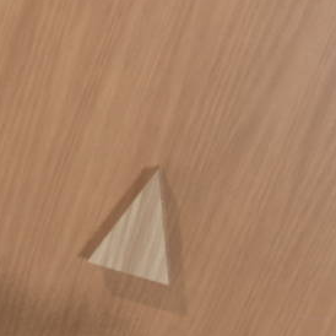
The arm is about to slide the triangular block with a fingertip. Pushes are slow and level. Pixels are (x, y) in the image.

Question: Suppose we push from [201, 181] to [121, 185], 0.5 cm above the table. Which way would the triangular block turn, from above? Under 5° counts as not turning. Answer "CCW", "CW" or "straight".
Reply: CCW
